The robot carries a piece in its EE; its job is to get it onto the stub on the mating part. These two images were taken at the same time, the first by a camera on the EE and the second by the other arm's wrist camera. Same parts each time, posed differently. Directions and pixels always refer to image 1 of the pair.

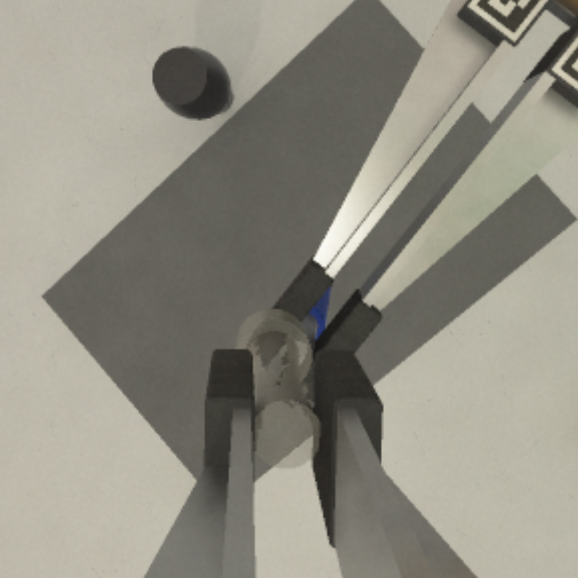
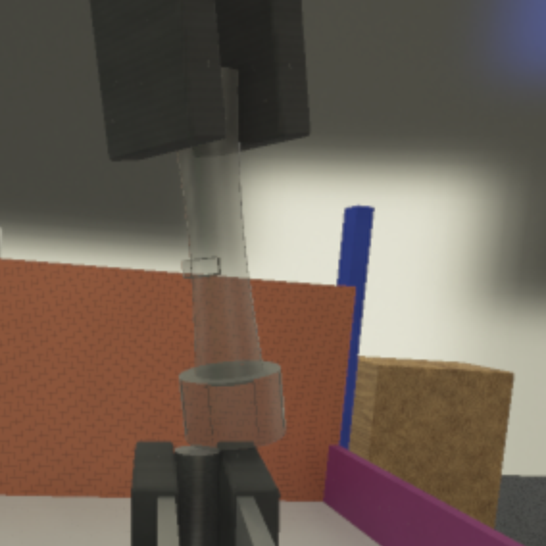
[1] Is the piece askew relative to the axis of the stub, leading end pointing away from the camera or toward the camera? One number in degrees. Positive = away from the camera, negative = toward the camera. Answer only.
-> 3

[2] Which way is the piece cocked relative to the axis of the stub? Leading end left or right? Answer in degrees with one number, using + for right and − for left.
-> -8

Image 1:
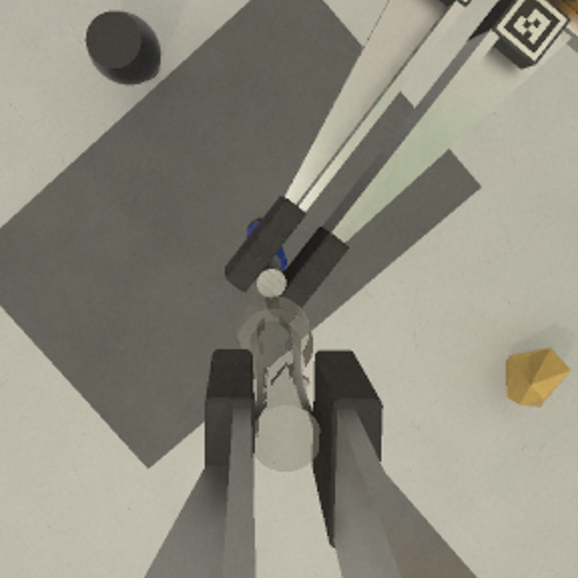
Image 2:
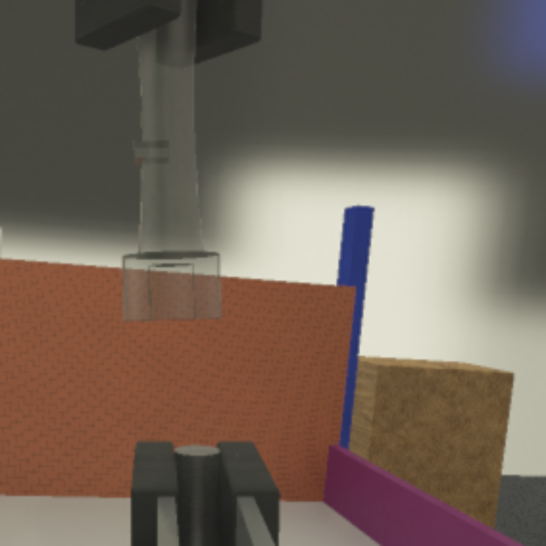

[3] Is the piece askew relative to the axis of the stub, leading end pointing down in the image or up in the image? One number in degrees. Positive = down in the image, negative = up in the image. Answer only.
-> -3

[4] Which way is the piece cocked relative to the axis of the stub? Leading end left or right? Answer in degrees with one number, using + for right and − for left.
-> 0

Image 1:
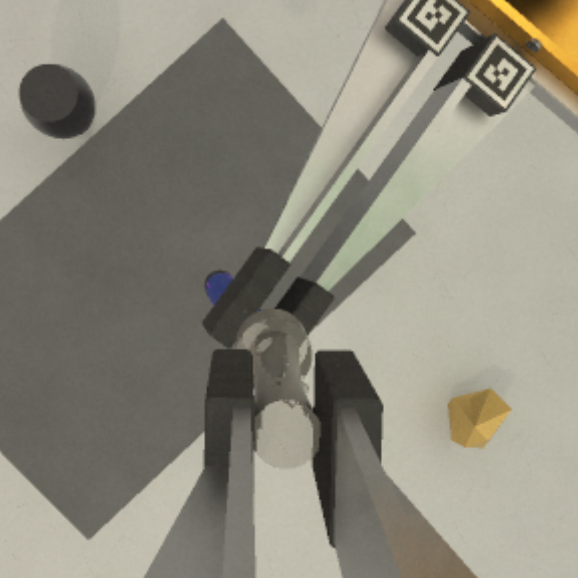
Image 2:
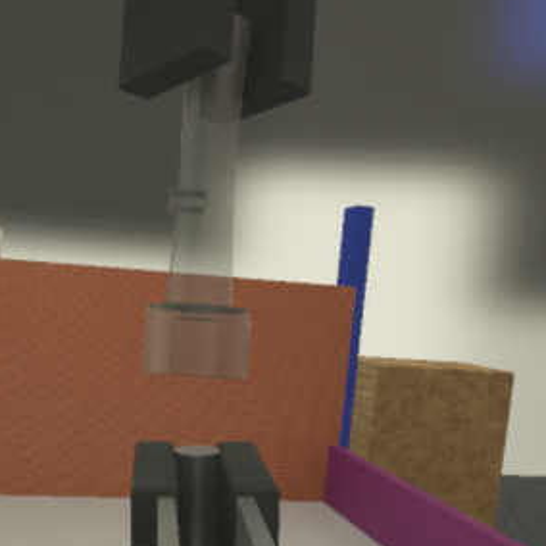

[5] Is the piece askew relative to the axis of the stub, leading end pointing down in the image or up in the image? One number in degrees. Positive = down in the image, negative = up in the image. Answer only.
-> -3

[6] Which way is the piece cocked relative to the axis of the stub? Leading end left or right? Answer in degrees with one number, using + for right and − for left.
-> 7

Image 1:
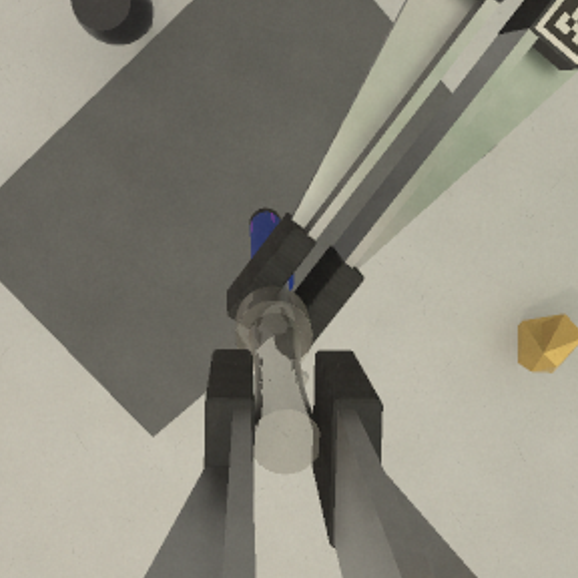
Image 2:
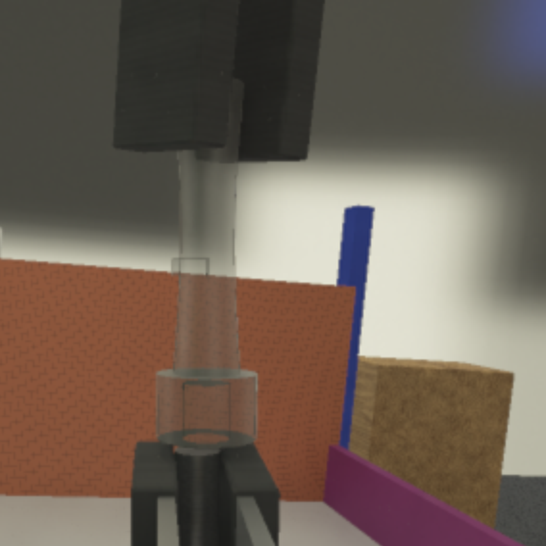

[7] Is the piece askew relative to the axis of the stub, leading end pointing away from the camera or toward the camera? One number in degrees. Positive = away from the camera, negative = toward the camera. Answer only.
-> 0

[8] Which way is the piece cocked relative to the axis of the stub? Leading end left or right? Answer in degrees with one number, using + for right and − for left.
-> 0
